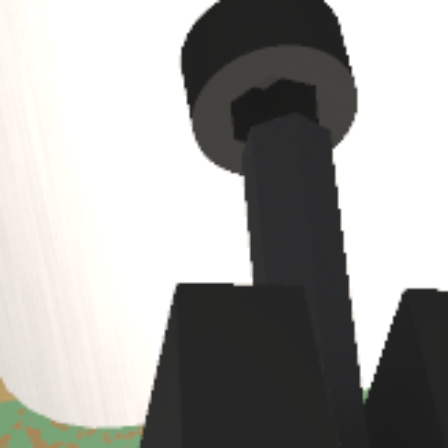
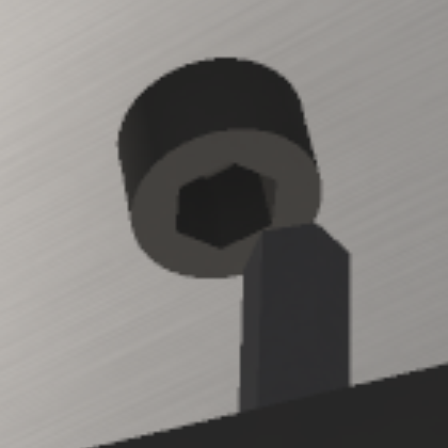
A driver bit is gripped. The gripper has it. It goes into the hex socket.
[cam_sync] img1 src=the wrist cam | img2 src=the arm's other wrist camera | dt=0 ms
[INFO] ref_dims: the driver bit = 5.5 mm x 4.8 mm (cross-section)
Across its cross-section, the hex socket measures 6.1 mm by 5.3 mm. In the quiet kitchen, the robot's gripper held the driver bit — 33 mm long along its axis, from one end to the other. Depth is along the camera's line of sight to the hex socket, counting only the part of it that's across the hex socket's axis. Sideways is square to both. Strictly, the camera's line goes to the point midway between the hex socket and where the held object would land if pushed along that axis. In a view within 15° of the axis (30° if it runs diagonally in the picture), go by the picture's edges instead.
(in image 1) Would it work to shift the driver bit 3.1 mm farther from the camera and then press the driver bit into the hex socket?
No. Swing the driver bit's tail end 4.6° right and 7.9° closer to the camera, pivoting on its tip. Turn it 15.8° counterclockwise, as seen from its tail end. Then make that move, and slide it straight in.
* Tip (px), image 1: (285, 140)
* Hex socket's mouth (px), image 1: (274, 113)
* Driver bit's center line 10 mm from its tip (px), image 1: (298, 266)
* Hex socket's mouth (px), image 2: (225, 206)
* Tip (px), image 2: (296, 256)
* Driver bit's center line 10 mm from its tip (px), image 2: (294, 384)
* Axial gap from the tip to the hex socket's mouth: 6.7 mm
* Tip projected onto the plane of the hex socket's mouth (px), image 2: (277, 179)
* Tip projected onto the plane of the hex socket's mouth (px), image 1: (270, 74)
